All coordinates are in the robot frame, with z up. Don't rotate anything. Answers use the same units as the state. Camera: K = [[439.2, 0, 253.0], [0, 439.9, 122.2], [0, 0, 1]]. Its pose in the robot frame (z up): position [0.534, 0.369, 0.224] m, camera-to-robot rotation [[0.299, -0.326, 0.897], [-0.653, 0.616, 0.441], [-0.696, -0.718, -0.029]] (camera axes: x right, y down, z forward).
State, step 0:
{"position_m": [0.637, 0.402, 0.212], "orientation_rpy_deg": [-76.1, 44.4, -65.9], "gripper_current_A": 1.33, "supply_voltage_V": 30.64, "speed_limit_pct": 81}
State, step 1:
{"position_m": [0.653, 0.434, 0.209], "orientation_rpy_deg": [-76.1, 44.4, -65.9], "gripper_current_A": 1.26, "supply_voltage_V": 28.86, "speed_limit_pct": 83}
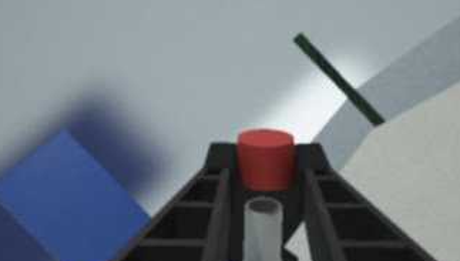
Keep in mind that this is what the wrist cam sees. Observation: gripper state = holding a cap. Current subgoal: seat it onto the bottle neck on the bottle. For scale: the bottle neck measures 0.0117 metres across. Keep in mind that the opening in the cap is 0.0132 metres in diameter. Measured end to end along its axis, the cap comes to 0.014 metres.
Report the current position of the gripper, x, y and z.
[0.653, 0.434, 0.209]

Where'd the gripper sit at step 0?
[0.637, 0.402, 0.212]

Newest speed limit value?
83%

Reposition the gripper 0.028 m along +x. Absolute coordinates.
[0.681, 0.434, 0.209]

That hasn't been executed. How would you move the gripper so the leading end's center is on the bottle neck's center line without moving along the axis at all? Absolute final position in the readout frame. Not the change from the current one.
[0.653, 0.434, 0.209]
